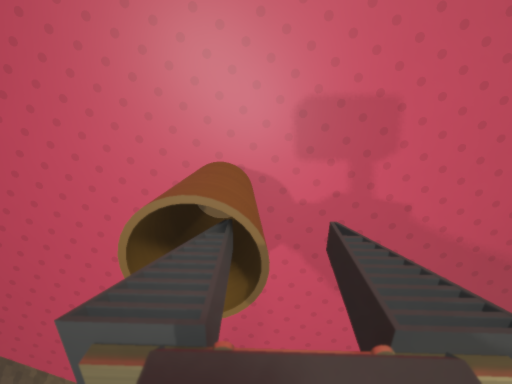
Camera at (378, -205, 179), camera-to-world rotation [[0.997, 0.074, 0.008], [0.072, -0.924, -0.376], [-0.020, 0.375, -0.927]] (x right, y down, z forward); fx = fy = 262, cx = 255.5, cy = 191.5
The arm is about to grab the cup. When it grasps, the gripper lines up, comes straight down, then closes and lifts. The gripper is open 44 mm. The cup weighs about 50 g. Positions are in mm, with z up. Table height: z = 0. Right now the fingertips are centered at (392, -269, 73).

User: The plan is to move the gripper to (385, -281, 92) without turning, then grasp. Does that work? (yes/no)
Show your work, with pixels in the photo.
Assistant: Open fingertips: (210, 282) and (316, 285)
Their height above the table: 92 mm
Way in: clear.
Between the pads: nothing. They close 7 mm short of it.
Answer: no
